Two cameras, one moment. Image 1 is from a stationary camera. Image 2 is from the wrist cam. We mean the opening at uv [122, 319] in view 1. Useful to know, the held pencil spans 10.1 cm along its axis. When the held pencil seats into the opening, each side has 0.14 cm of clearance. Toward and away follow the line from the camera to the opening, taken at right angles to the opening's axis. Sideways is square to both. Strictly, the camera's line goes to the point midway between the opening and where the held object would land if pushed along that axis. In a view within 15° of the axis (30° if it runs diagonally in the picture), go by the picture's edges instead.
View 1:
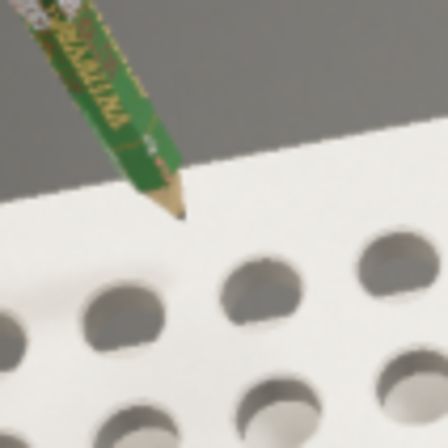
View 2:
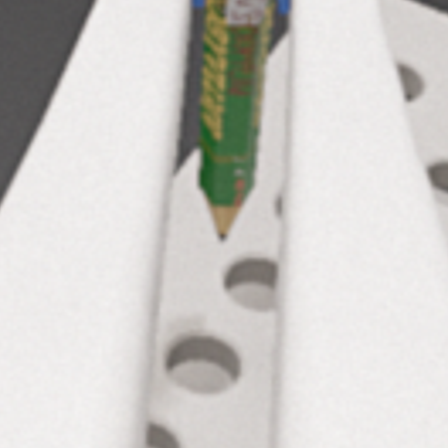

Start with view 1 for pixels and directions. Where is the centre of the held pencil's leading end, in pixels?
[183, 220]
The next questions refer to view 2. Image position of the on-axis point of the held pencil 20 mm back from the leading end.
[228, 150]
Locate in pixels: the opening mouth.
[204, 361]
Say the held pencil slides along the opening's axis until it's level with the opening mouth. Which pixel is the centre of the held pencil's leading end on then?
[212, 299]
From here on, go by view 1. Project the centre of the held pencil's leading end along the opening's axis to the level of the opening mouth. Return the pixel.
[202, 273]
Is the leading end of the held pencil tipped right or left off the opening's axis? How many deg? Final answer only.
7° right
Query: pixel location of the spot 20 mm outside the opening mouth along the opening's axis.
[88, 236]
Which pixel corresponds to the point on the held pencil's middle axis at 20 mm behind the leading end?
[131, 134]
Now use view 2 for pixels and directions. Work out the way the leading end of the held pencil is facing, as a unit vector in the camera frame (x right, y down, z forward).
[-0.02, 0.74, 0.67]
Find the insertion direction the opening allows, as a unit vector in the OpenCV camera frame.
[-0.09, 0.80, 0.59]
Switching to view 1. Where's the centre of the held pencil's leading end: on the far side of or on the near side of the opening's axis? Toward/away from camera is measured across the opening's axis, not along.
Far side
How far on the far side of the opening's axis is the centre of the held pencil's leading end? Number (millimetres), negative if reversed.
2
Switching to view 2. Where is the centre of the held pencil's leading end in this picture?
[221, 241]
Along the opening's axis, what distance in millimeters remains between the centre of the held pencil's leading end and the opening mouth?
13 mm
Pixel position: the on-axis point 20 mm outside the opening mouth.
[220, 270]
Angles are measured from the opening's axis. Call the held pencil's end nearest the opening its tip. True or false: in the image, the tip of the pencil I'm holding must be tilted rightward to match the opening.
False
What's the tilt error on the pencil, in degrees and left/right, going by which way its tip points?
3° right
